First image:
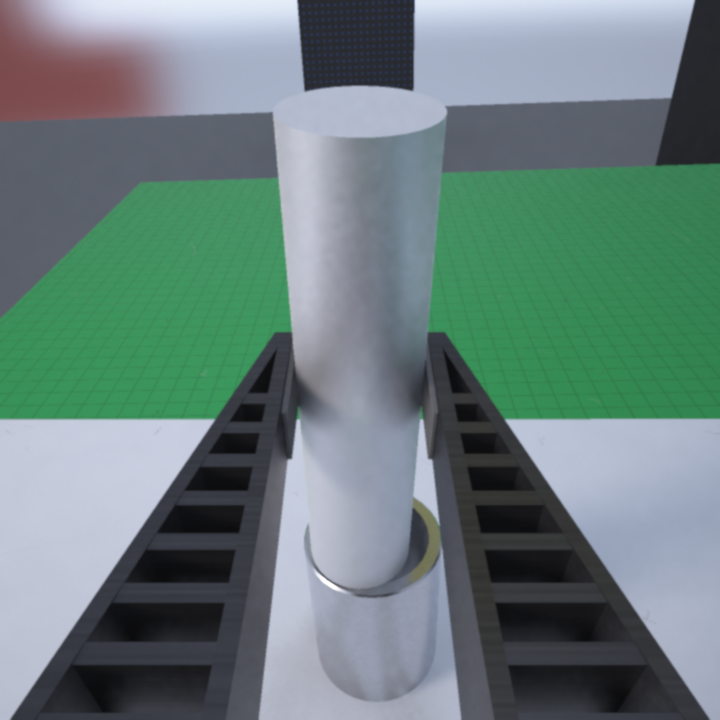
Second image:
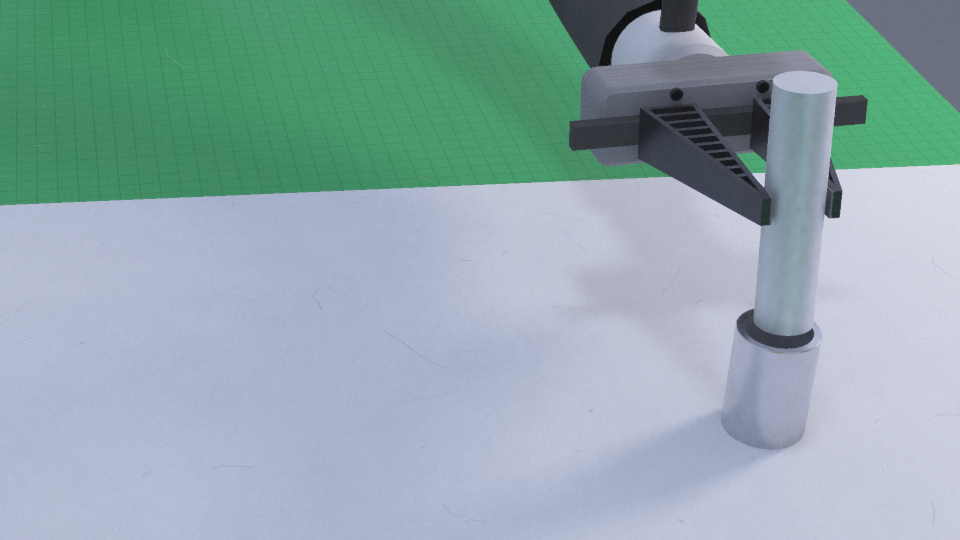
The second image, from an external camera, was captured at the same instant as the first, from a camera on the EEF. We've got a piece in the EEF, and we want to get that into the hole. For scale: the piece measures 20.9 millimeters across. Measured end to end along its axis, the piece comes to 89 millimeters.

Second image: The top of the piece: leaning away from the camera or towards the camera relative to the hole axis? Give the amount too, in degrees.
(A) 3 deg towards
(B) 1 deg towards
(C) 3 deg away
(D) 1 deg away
C

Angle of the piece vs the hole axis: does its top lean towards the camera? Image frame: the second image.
No
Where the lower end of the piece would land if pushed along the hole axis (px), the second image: [783, 323]
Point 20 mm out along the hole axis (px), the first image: [370, 469]
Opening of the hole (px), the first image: [372, 535]

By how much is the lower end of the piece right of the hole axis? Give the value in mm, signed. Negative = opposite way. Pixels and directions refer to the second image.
1.1

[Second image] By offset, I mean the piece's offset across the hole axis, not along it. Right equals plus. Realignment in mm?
-1.1 mm
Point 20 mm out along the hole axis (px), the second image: [787, 280]
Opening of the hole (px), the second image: [778, 329]
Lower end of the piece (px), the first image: [360, 543]
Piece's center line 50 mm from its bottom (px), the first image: [360, 361]
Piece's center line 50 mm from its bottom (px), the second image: [795, 191]

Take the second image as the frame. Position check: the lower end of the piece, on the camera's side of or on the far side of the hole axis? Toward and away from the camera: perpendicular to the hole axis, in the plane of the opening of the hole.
Far side
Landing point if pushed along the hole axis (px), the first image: [360, 547]
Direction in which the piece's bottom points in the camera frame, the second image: [0.00, 0.89, 0.45]
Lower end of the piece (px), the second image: [783, 321]

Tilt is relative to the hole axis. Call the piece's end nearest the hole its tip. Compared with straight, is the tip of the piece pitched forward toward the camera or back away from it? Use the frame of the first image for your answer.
The tip is pitched back away from the camera.

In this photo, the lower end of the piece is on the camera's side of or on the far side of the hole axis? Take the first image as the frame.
Camera's side

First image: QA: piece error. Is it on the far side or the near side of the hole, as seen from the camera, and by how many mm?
Near side, 2.9 mm
